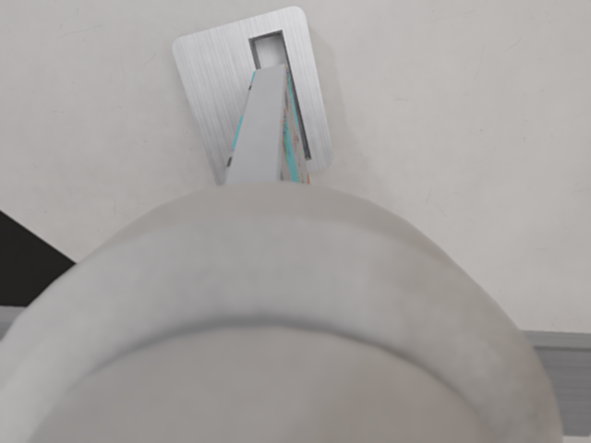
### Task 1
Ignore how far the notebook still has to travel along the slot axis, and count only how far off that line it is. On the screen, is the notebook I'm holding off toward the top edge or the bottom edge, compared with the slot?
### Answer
bottom
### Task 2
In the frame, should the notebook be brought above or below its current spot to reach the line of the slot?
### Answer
Above
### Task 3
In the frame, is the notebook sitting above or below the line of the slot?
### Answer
Below
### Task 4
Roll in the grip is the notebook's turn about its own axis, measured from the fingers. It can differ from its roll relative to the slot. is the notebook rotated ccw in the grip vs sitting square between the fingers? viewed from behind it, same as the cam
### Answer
yes
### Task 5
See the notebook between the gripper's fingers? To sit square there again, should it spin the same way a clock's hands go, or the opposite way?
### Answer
It should spin the same way as a clock's hands, by 14°.
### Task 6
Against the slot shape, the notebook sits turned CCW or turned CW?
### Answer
CW
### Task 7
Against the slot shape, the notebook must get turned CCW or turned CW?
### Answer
CCW
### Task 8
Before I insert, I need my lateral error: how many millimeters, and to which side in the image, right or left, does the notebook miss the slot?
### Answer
2.0 mm, right
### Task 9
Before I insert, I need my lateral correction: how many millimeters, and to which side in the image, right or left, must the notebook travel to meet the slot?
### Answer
2.0 mm, left
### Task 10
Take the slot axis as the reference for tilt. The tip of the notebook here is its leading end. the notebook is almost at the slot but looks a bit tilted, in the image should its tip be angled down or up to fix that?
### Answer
its tip should be angled down.
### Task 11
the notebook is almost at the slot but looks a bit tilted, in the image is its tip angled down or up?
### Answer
its tip is angled up.
